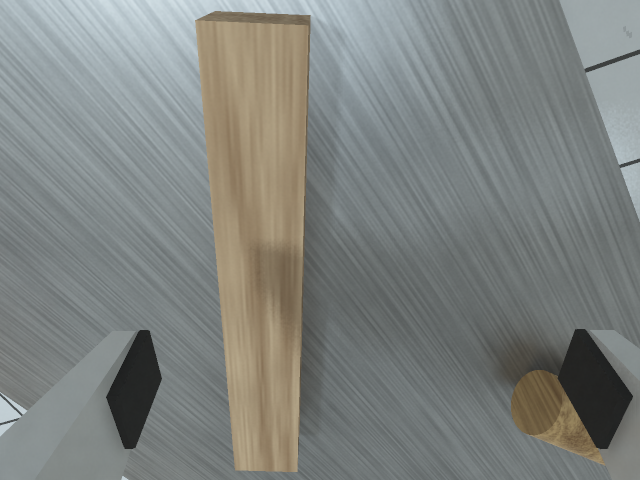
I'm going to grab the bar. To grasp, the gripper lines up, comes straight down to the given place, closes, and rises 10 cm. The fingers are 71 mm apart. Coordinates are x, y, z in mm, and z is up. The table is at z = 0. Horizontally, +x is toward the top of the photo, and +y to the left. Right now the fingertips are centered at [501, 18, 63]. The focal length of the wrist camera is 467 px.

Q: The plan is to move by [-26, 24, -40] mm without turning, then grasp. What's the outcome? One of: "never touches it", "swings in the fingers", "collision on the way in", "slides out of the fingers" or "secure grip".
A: never touches it
